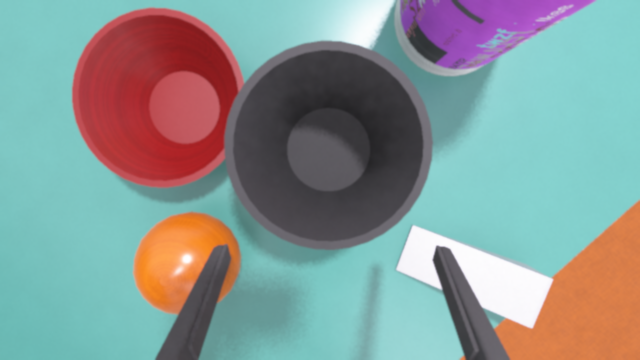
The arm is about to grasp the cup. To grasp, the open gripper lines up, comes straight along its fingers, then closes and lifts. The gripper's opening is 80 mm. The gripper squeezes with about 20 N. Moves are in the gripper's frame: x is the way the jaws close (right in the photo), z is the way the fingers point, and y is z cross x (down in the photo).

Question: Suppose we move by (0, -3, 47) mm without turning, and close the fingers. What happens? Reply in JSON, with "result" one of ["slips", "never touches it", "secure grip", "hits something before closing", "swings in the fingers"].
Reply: {"result": "secure grip"}

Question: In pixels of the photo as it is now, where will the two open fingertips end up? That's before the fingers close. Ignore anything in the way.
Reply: (252, 178) and (410, 178)

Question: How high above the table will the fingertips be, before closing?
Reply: 34 mm
